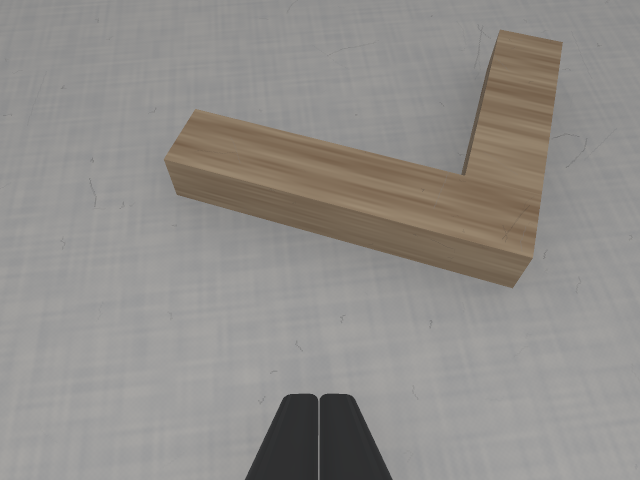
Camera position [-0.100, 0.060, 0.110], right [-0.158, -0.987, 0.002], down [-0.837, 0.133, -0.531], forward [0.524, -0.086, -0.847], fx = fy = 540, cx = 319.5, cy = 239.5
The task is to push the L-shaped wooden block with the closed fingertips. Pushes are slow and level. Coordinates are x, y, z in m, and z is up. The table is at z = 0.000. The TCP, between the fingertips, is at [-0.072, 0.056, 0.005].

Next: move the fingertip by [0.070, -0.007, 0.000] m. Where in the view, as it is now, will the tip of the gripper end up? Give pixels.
[302, 133]

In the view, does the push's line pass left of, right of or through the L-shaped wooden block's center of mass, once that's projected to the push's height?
Left of it

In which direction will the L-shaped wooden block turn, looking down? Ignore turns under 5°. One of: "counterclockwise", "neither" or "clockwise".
clockwise

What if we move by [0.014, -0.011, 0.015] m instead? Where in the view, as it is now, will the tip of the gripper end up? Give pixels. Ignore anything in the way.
[367, 298]

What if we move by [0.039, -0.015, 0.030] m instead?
[365, 138]

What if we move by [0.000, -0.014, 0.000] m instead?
[389, 393]

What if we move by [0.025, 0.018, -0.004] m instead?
[221, 309]

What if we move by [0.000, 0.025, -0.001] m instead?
[187, 426]
